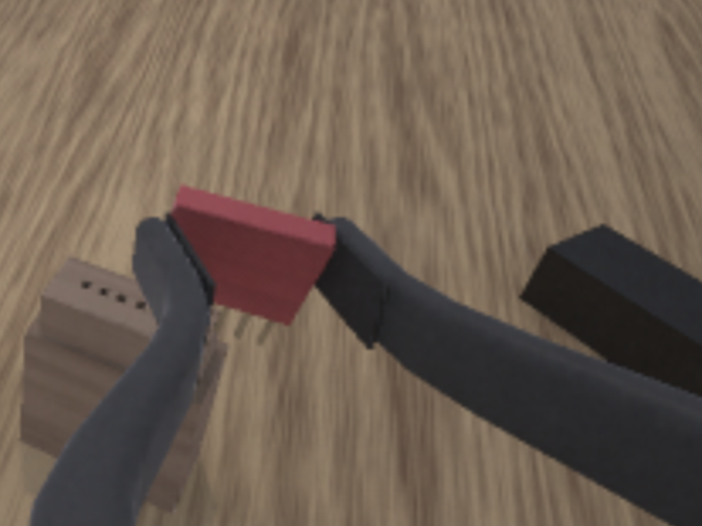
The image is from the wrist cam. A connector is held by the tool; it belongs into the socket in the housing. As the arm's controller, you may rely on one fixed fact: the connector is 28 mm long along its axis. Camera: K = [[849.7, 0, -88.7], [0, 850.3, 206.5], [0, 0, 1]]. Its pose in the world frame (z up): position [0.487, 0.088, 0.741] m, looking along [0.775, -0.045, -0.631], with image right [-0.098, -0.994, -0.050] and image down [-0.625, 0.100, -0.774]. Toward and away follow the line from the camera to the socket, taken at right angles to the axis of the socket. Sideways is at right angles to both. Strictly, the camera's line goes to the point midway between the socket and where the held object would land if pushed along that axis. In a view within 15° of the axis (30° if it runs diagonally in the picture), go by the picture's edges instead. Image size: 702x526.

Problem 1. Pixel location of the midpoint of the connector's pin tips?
[205, 326]
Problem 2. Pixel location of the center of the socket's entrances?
[131, 301]
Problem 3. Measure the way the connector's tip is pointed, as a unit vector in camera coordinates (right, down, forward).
[0.00, 0.67, 0.74]
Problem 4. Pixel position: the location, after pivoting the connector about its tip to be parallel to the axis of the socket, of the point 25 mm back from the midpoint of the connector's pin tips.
[233, 210]
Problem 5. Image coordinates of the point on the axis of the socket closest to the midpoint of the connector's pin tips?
[133, 288]
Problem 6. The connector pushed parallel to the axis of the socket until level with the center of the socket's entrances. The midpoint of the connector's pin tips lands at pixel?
[201, 339]
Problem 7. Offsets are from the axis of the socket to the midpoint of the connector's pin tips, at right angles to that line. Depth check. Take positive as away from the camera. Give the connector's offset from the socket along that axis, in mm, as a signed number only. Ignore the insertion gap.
-5.2
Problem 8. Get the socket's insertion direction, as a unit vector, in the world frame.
[0.00, 0.00, -1.00]
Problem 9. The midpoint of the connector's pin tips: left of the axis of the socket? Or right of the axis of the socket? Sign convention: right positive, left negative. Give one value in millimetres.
12.7
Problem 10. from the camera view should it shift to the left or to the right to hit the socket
to the left
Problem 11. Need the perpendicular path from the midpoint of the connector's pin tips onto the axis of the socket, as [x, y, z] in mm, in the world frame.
[10.3, 9.0, 0.0]
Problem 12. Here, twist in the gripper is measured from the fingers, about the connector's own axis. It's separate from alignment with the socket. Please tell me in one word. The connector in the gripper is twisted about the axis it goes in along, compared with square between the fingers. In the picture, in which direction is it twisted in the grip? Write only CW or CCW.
CW
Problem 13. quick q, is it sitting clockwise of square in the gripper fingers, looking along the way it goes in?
yes
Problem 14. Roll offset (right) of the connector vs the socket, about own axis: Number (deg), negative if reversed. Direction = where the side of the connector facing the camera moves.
10
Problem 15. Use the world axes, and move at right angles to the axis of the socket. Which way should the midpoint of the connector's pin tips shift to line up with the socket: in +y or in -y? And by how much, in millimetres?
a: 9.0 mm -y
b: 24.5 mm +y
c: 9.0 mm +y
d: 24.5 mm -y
c
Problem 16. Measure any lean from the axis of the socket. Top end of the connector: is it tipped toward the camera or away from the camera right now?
toward
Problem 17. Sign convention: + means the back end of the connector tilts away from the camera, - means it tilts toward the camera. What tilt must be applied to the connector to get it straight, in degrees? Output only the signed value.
+7
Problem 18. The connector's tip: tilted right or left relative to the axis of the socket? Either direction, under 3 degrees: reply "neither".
Left
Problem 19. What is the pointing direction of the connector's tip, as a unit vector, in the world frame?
[0.15, 0.03, -0.99]
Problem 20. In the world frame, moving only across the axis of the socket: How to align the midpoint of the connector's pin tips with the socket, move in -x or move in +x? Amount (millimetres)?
+x, 10.3 mm
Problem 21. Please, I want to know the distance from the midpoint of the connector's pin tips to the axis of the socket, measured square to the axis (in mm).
13.7 mm
